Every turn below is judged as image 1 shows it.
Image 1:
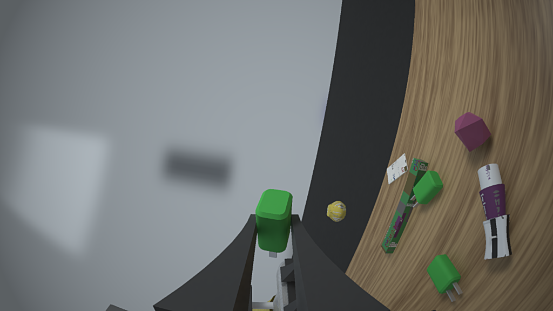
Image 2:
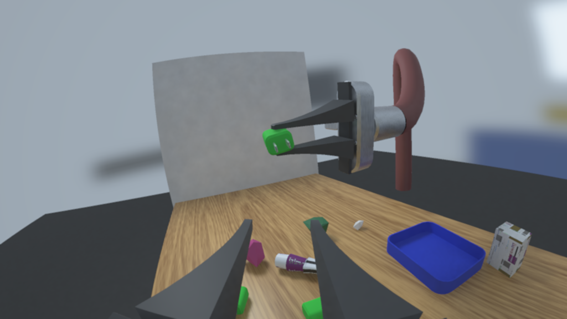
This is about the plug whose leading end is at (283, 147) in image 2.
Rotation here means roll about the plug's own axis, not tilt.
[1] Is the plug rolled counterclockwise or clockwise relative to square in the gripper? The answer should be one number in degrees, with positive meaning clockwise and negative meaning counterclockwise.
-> 12
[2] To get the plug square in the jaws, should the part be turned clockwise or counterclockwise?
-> counterclockwise
